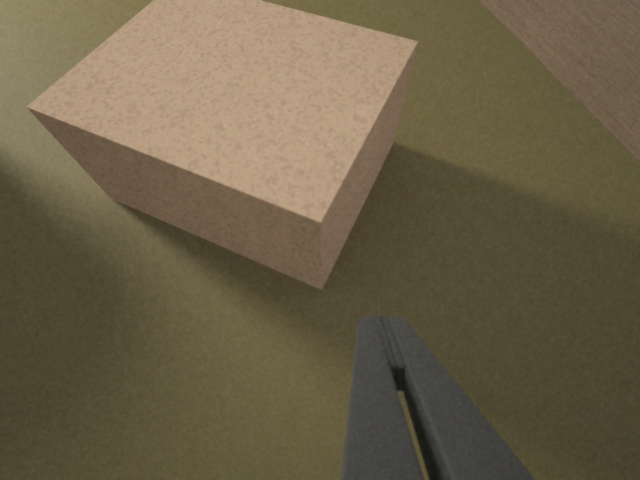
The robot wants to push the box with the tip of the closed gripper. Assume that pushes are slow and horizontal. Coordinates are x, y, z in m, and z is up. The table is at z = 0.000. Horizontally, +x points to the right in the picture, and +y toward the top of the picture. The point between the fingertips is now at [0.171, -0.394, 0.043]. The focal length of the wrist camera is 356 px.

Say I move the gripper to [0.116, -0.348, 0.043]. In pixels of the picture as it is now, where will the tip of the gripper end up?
[220, 202]

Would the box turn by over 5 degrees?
No

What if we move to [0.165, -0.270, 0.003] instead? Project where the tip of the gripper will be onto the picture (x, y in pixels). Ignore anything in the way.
[342, 129]
